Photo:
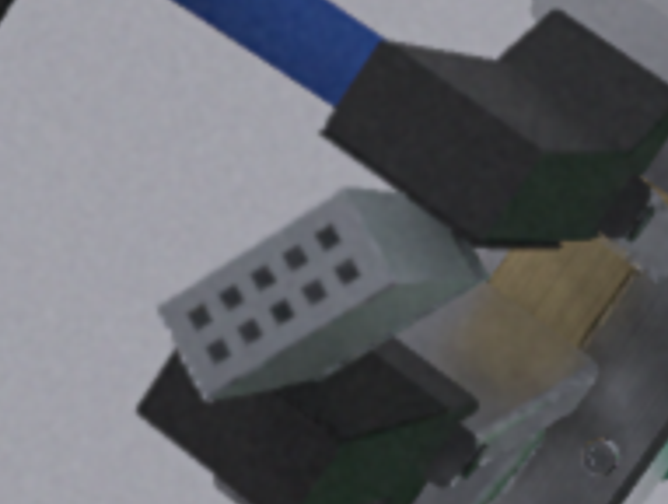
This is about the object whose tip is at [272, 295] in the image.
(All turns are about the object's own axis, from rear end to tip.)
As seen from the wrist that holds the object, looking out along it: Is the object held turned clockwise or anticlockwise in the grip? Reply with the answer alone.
Anticlockwise
